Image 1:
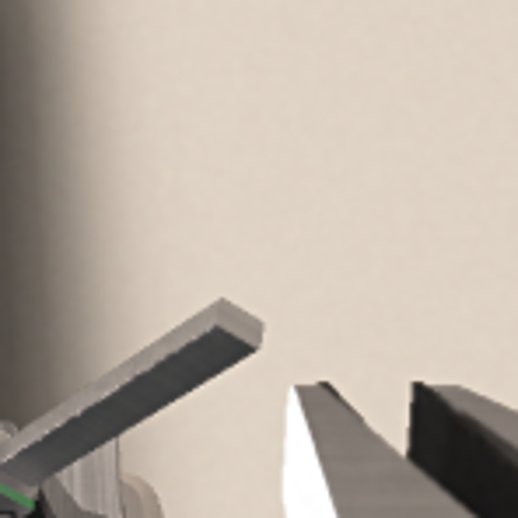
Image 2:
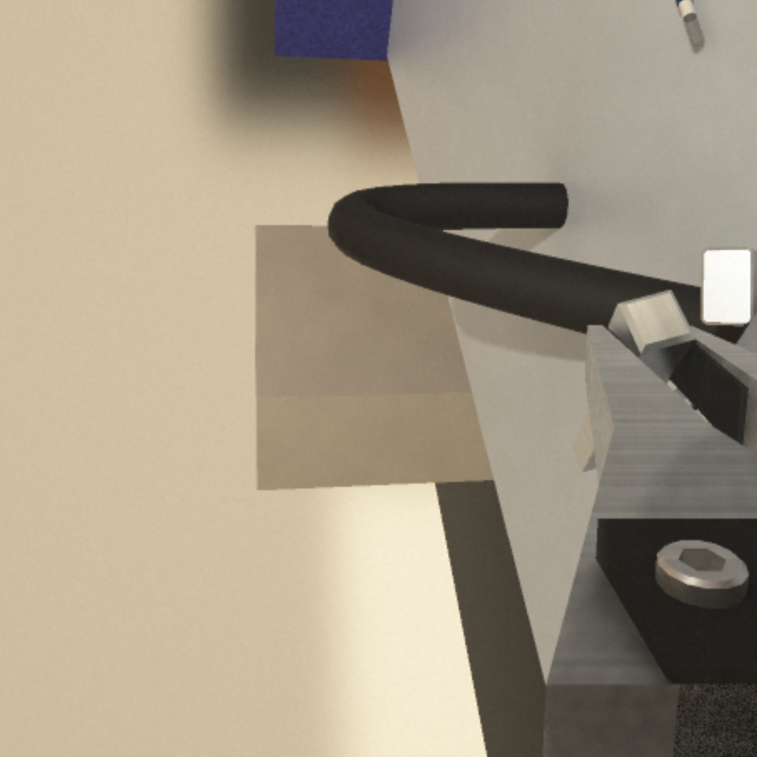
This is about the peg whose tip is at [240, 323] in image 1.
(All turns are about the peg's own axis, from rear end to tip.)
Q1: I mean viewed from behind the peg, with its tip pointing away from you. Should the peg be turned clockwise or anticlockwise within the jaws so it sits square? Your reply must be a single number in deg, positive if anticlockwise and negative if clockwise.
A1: -15
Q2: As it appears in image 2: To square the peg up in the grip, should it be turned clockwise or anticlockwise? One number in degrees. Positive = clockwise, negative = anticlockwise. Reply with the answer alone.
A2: 15
